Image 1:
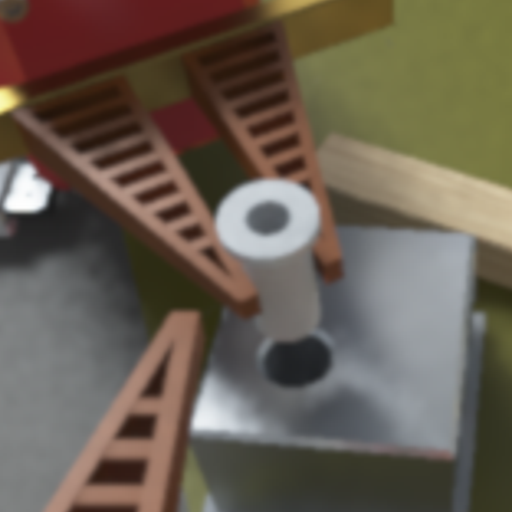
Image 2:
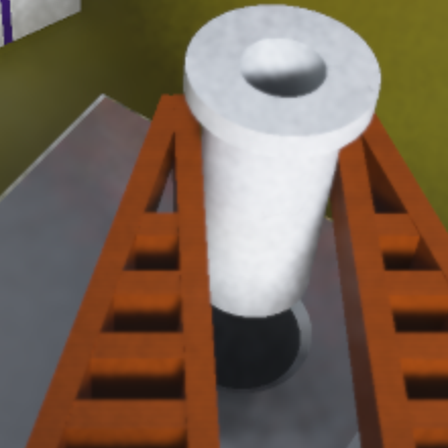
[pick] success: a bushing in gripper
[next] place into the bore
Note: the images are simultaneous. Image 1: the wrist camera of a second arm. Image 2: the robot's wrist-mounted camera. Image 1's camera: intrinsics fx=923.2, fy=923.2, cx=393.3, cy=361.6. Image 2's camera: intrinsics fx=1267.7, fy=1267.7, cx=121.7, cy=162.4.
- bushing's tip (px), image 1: (287, 314)
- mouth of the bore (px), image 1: (296, 356)
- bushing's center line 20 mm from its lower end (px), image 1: (269, 227)
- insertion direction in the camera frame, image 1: [0.04, 0.60, 0.80]
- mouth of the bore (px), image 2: (238, 328)
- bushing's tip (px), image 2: (248, 267)
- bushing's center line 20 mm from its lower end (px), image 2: (279, 87)
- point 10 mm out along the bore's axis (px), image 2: (248, 262)
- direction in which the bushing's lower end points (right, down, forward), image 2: [-0.03, 0.69, 0.73]
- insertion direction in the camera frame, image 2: [-0.01, 0.63, 0.78]
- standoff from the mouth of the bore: 9.9 mm
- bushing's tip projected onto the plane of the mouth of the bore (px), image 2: (239, 332)
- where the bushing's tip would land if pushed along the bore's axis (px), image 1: (295, 354)
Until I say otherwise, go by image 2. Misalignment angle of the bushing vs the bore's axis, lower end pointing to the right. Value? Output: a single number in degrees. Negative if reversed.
-0.6
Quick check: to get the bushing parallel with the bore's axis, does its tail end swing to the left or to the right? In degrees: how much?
left, 0.6°
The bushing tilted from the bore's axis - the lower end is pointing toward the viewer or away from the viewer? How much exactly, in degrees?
toward, 4.5°
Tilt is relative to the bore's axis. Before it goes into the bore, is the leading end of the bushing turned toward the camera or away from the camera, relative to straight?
toward
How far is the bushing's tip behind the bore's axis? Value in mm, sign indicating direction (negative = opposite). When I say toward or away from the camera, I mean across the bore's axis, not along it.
-0.4
